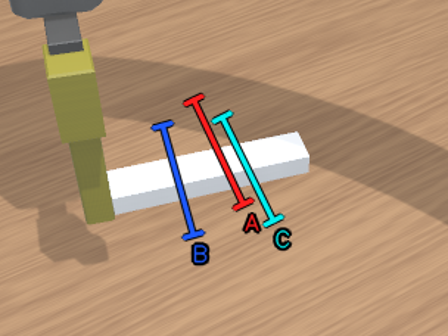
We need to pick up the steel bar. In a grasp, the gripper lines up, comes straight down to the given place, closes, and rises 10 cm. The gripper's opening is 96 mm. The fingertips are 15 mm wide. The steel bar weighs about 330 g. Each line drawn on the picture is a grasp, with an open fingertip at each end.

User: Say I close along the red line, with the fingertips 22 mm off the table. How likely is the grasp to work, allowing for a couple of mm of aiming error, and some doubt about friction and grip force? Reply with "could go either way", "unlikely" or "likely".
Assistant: unlikely
